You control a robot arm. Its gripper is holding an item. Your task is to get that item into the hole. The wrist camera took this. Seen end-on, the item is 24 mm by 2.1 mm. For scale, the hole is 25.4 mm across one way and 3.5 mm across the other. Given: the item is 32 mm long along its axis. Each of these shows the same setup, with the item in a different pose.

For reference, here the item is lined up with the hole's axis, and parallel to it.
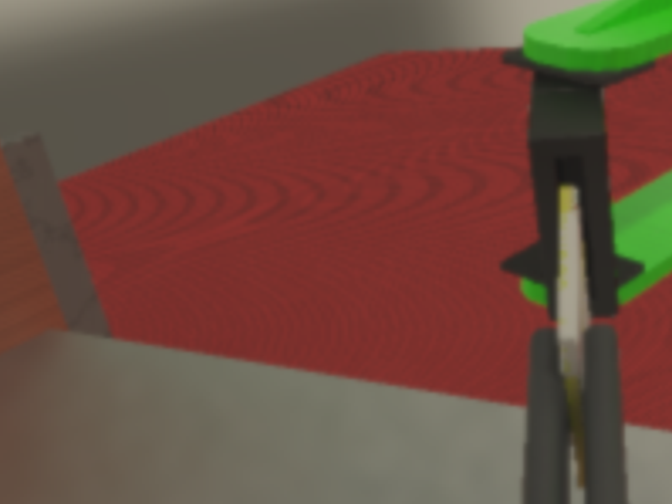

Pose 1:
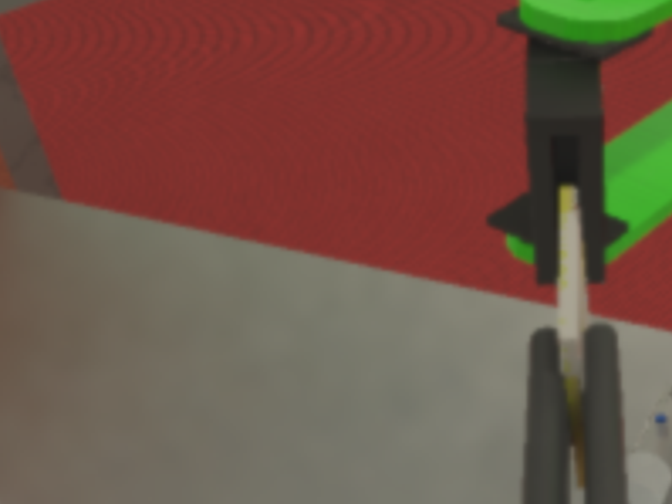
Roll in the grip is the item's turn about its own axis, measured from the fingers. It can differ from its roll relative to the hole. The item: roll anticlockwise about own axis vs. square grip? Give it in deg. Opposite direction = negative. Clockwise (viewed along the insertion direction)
0

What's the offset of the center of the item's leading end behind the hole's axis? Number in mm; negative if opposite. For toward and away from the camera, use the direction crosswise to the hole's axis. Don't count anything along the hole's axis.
2.0

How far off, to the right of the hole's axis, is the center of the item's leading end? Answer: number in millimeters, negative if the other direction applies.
0.9

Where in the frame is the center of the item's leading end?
(575, 258)

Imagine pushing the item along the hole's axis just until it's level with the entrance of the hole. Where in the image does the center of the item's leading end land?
(574, 216)

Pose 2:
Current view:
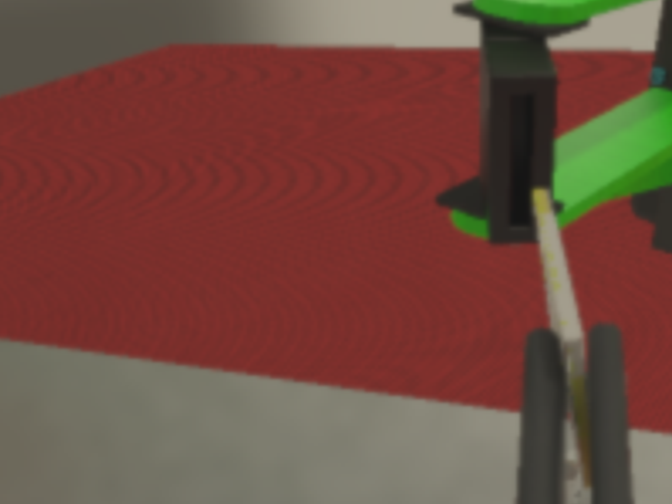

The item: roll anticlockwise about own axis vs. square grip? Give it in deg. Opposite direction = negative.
1

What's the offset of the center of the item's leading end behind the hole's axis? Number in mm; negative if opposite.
-2.3

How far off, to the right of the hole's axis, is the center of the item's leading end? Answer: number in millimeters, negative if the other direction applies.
1.1

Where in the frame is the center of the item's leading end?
(549, 259)

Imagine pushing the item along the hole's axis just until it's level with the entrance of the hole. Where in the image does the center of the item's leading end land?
(526, 150)

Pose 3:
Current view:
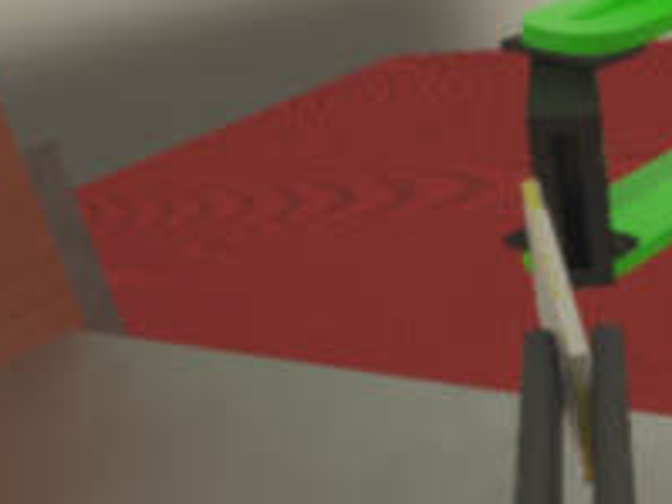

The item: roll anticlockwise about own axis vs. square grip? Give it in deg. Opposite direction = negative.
-1

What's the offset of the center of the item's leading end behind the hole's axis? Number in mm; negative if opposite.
-4.7

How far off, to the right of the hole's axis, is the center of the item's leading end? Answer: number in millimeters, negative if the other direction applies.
-5.1

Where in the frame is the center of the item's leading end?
(537, 246)

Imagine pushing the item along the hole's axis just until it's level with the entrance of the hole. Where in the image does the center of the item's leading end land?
(540, 180)

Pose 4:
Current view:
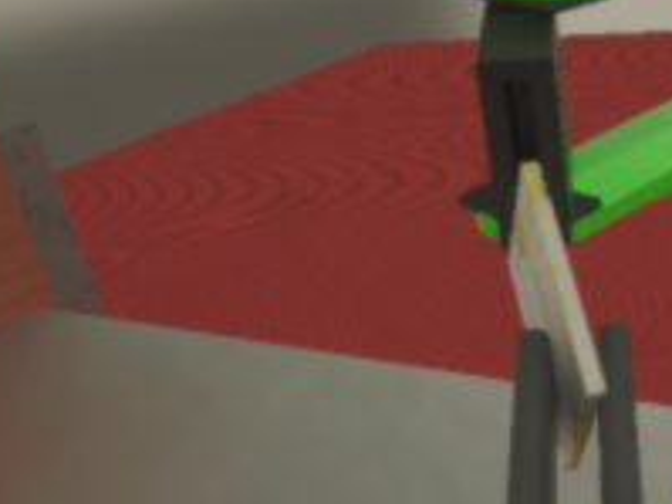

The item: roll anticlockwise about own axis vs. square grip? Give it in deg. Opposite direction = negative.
-11

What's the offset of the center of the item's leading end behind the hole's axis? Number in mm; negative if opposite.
-0.1

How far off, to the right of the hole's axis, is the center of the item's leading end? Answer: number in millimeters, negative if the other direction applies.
0.0

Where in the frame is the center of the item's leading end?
(522, 214)

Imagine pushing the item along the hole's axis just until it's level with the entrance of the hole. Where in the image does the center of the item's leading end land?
(525, 159)

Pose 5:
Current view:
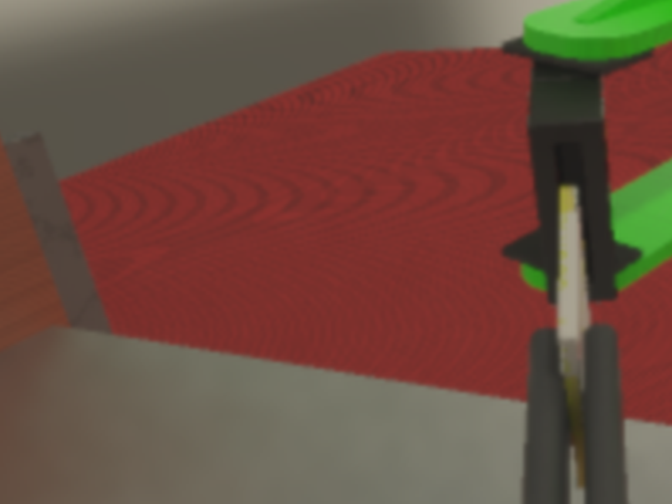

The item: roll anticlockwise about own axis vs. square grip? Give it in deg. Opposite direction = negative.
0

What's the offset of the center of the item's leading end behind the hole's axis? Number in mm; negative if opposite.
0.0

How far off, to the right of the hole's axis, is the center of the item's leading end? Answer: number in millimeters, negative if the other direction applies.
0.2

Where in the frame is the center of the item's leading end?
(576, 258)

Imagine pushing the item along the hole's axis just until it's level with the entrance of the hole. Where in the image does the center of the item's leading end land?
(575, 217)

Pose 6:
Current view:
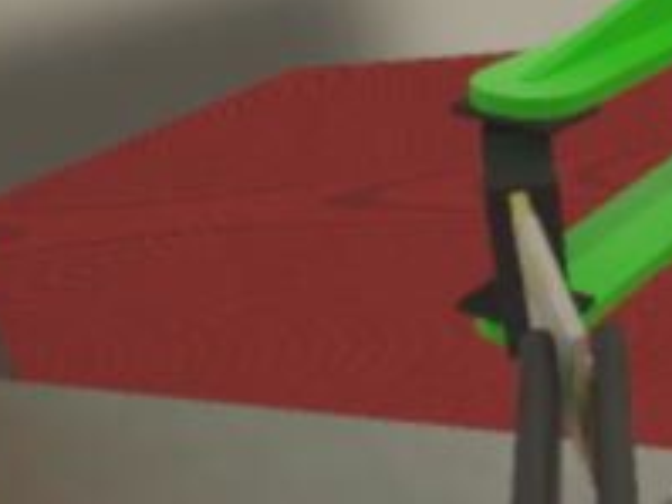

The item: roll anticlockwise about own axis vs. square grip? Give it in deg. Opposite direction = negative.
1

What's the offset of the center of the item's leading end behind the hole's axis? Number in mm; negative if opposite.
-9.4

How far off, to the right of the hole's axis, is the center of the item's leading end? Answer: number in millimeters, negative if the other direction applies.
-0.4

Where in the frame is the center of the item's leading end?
(528, 264)

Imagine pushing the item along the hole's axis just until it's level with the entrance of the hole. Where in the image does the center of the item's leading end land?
(524, 224)

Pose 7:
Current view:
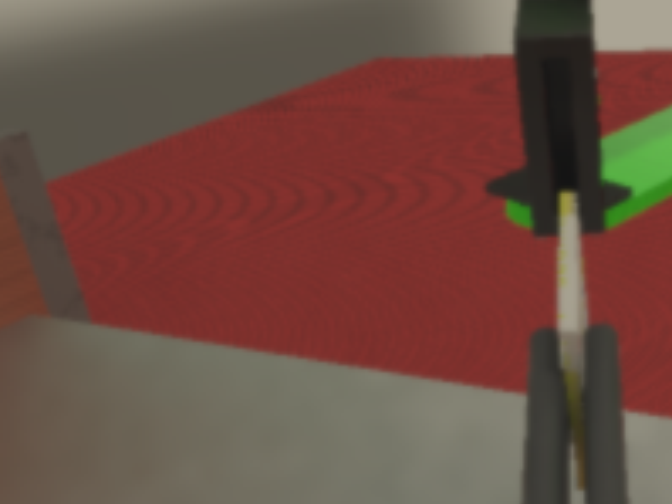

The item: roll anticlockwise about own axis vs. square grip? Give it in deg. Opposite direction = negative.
0

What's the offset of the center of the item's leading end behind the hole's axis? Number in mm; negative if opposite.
15.1

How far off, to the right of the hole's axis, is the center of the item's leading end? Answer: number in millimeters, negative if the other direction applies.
1.9

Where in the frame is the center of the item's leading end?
(575, 265)

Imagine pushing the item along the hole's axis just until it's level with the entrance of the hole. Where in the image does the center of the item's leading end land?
(574, 230)
